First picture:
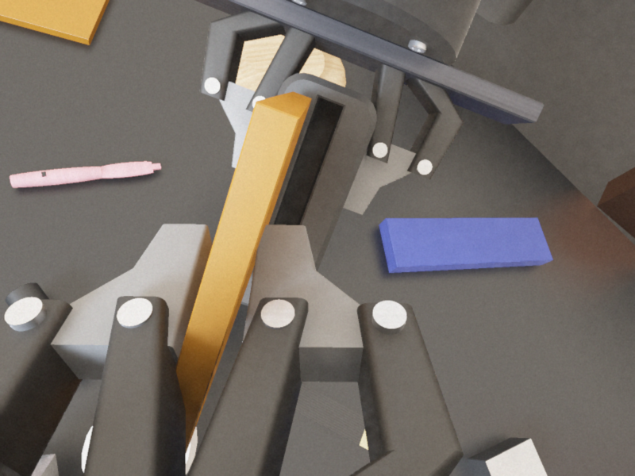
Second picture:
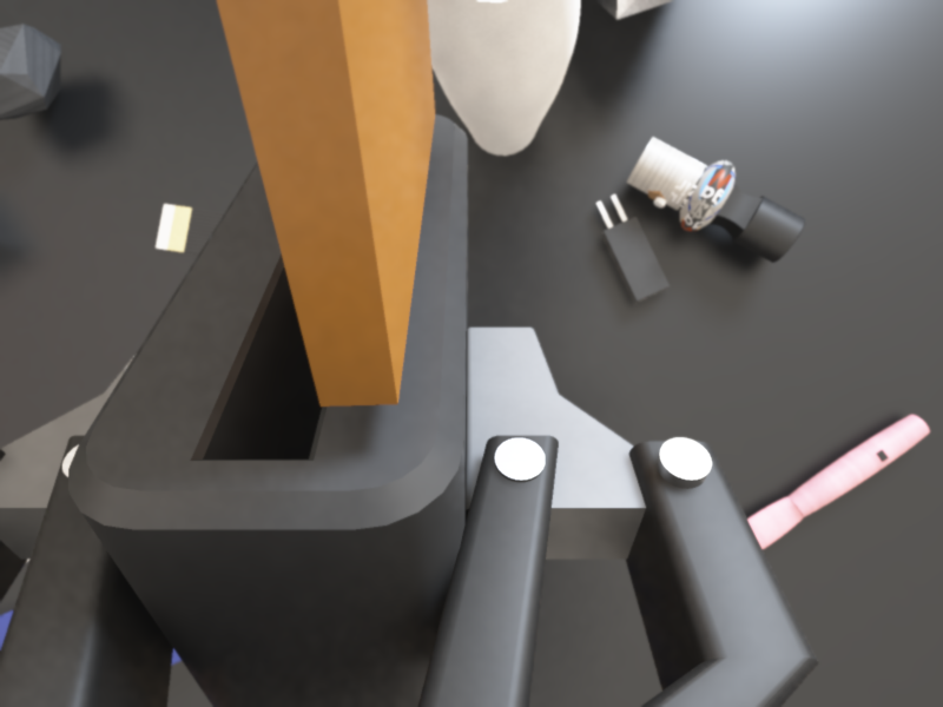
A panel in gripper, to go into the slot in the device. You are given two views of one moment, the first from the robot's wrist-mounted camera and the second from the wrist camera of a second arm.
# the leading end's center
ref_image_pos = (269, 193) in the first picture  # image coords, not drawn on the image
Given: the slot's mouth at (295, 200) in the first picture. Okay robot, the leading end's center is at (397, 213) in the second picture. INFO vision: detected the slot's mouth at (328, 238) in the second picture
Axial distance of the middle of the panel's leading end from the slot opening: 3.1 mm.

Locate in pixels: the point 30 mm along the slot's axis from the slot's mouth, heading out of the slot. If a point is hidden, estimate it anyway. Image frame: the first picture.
(284, 230)

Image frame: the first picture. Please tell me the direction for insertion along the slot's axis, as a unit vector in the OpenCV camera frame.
[0.03, -0.31, 0.95]

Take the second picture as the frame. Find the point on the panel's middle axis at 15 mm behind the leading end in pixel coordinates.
(379, 57)

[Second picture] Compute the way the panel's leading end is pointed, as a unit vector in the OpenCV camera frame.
[0.03, 0.77, 0.63]

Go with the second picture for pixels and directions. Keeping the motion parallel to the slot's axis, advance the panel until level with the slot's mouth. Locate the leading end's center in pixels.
(400, 239)

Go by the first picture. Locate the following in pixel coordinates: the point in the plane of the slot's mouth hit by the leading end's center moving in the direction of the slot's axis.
(270, 191)

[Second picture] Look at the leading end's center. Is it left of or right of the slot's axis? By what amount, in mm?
right, 7.5 mm

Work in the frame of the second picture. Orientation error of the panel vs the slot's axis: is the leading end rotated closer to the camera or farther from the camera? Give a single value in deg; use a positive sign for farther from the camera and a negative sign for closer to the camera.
-1

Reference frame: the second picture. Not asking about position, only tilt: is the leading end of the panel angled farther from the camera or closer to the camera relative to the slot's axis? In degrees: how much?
closer, 1°

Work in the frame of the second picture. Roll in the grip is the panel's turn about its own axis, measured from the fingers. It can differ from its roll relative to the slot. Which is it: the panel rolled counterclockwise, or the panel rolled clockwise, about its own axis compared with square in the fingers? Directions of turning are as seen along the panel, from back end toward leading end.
clockwise

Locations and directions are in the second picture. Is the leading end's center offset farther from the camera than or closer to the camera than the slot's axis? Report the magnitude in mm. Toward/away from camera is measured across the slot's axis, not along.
closer, 1.6 mm

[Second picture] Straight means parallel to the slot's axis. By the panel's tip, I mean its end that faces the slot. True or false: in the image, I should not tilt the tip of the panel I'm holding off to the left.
False

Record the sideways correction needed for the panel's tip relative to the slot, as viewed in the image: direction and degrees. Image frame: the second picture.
Left, 2°
